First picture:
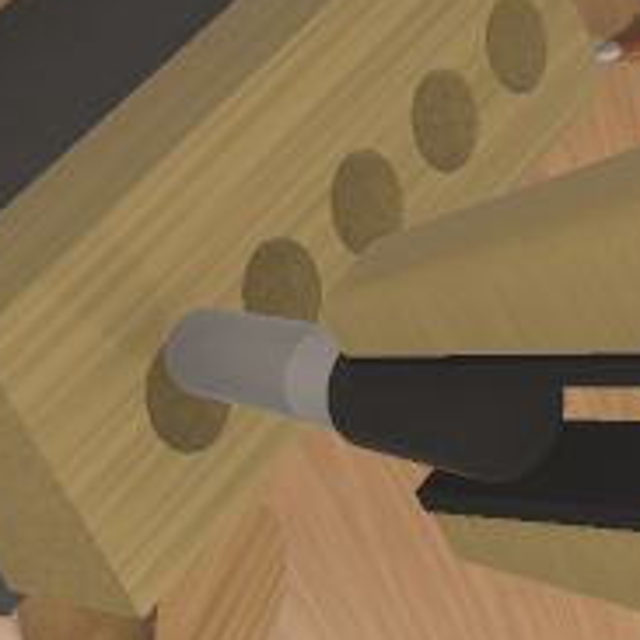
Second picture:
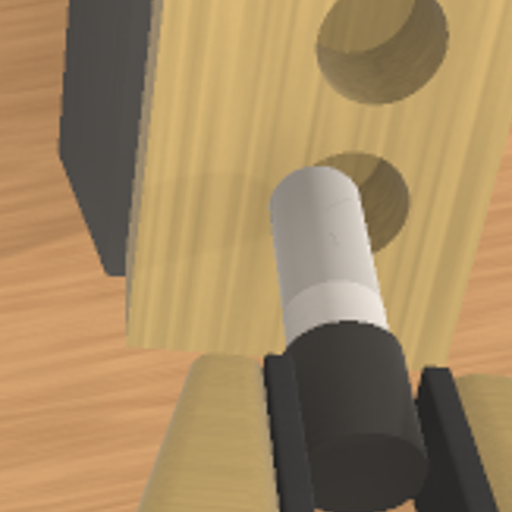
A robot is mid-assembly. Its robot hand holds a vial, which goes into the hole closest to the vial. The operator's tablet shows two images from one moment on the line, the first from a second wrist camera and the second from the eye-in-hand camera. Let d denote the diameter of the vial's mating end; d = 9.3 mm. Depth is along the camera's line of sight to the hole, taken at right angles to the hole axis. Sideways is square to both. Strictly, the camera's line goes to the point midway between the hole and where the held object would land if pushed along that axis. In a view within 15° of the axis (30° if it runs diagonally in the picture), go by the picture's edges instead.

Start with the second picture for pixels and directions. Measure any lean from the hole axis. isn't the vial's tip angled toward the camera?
yes
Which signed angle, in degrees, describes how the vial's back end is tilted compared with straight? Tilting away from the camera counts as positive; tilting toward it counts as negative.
+13°
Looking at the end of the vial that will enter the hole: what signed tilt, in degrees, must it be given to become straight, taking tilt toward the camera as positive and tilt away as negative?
-13°
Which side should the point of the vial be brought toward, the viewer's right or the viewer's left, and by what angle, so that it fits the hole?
The viewer's left, 5°
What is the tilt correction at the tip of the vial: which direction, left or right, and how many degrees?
Left, 5°
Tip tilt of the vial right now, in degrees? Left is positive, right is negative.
-5°
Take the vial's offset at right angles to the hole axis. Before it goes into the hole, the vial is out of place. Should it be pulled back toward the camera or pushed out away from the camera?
Pushed out
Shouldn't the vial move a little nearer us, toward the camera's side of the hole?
No
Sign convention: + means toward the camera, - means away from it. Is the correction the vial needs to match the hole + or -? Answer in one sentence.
The correction is -.
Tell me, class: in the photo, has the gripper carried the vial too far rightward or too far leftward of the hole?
It has carried it too far leftward.
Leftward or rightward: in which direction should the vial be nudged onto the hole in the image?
Rightward
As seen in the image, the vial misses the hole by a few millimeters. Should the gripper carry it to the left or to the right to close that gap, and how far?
To the right, 3.1 mm
